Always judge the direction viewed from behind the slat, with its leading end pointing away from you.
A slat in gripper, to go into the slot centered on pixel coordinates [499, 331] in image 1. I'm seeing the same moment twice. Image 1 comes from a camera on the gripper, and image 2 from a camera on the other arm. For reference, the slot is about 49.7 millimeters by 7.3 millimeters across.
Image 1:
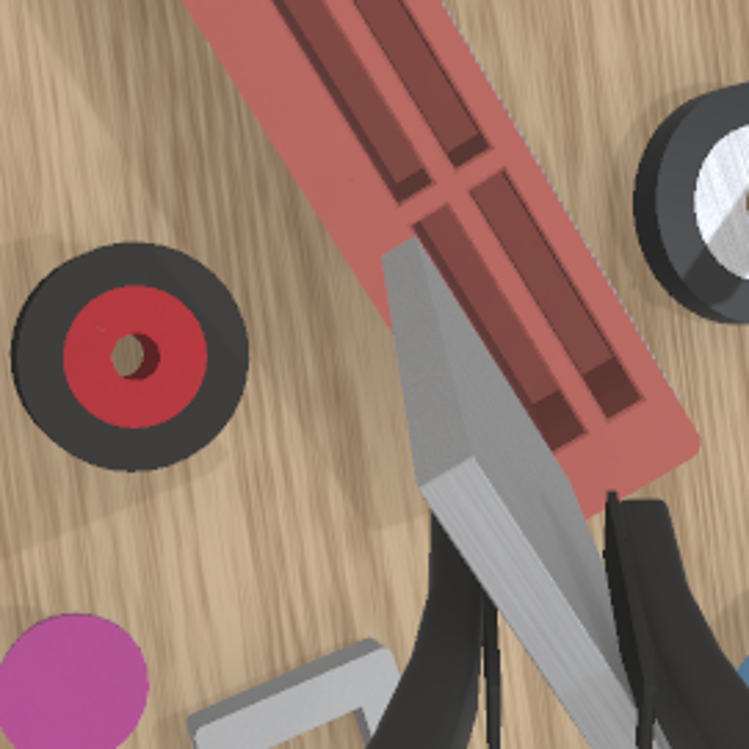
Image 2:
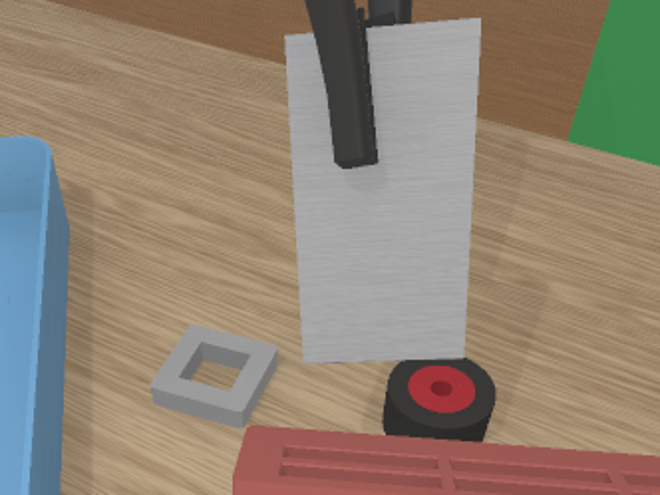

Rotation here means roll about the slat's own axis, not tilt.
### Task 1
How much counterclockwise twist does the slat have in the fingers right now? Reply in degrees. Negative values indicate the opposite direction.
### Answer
31
